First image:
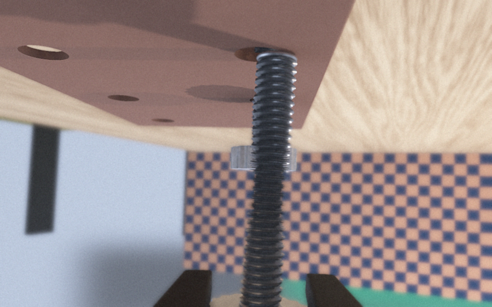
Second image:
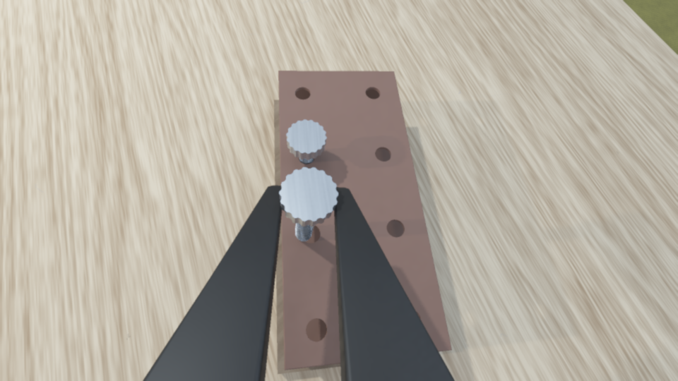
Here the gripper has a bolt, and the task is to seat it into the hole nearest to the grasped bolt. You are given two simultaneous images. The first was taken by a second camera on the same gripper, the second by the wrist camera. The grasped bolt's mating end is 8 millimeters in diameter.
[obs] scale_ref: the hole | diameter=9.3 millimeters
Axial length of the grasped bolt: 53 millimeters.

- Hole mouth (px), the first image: (258, 54)
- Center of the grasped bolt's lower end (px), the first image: (277, 56)
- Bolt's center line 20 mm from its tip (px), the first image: (269, 161)
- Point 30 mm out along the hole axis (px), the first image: (253, 213)
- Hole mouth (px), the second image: (311, 233)
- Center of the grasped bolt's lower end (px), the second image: (303, 233)
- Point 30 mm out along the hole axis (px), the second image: (312, 214)
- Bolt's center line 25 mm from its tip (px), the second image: (305, 218)
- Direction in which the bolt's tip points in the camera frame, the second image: [-0.14, 0.38, 0.91]
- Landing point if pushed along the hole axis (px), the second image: (303, 233)
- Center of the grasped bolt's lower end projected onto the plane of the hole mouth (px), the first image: (277, 55)

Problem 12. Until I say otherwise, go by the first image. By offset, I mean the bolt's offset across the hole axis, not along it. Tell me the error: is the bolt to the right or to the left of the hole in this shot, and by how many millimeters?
To the right, 3.5 millimeters

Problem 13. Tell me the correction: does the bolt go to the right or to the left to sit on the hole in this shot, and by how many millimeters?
To the left, 3.5 millimeters

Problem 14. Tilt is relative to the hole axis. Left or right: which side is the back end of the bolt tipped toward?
Left

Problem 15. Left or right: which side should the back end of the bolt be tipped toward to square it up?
Right

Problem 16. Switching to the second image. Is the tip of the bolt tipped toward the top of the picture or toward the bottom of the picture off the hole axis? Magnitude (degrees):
0°
